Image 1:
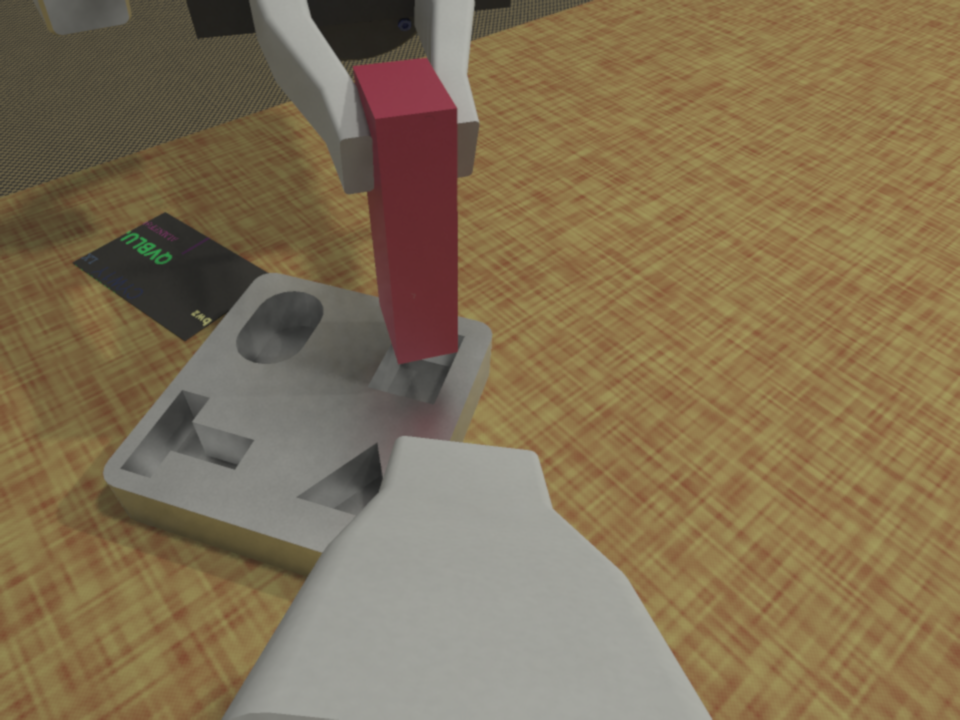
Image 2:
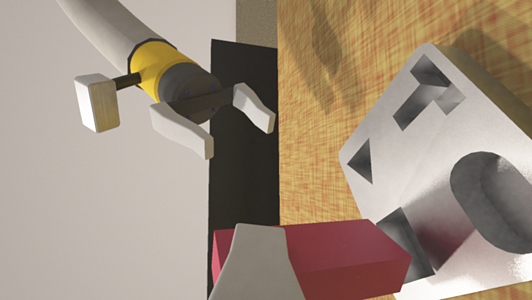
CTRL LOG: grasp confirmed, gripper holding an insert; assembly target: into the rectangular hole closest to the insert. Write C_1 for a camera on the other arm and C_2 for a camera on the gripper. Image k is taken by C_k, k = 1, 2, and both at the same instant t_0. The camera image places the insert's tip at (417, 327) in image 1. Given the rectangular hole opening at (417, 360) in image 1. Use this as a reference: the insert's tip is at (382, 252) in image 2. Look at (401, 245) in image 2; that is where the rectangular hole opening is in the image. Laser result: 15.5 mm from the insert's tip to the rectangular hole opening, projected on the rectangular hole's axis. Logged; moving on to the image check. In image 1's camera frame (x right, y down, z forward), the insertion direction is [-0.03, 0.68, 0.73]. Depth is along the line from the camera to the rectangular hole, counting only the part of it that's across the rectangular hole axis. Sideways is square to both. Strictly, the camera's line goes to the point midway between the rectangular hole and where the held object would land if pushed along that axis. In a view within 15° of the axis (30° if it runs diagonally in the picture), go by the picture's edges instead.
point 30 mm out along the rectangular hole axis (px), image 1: (415, 304)
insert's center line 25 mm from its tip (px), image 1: (414, 276)
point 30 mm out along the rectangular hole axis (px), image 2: (358, 250)
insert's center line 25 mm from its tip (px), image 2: (345, 257)
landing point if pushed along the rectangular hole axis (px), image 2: (404, 249)
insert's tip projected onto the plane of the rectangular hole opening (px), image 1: (418, 355)

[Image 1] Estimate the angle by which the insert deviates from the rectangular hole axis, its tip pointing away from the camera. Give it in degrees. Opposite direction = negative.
-1

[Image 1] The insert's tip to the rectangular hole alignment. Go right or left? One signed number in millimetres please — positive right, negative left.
-0.3

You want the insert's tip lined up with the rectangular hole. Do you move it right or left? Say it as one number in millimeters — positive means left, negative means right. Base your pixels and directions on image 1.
0.3

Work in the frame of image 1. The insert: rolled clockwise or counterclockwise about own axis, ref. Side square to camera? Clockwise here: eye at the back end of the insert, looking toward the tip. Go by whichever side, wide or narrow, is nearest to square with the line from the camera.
counterclockwise

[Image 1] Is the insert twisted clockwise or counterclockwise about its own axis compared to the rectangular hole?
counterclockwise

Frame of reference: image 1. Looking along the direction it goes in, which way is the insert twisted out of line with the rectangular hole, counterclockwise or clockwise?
It's twisted 34° counterclockwise out of line.

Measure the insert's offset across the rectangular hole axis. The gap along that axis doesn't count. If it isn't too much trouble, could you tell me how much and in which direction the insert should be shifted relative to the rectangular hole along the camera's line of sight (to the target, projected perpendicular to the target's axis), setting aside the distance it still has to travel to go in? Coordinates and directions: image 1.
2.8 mm toward the camera

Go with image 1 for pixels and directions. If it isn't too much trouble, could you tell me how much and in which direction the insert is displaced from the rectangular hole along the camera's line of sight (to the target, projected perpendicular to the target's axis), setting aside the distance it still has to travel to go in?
2.8 mm away from the camera

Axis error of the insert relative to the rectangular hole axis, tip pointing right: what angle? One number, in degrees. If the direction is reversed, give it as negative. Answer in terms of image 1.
1

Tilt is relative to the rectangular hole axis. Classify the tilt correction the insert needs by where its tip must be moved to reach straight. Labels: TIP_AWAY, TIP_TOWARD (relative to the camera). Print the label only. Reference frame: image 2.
TIP_TOWARD

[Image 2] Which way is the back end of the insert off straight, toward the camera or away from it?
Toward the camera, by 2°.
